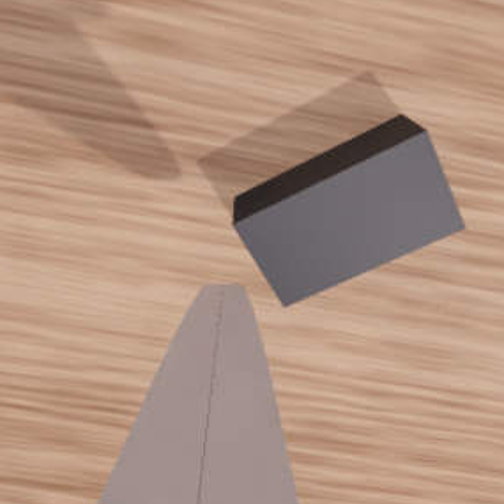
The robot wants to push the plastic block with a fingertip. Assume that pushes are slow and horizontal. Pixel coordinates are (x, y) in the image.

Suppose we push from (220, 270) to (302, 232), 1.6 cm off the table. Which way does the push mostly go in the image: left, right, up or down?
right

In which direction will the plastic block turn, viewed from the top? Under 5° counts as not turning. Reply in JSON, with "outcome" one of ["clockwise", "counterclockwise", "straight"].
{"outcome": "straight"}
